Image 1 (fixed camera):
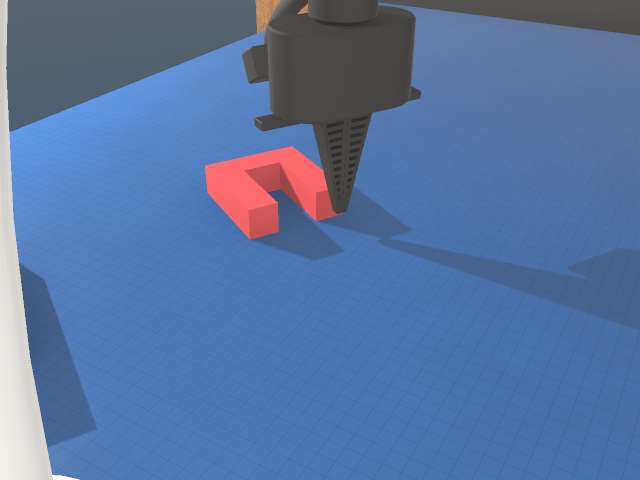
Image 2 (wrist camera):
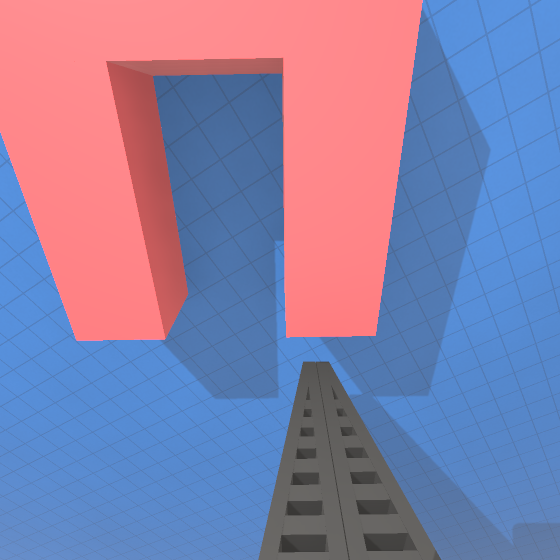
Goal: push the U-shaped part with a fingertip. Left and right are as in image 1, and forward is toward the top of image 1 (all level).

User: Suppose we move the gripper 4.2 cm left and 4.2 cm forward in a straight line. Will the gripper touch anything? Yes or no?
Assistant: Yes
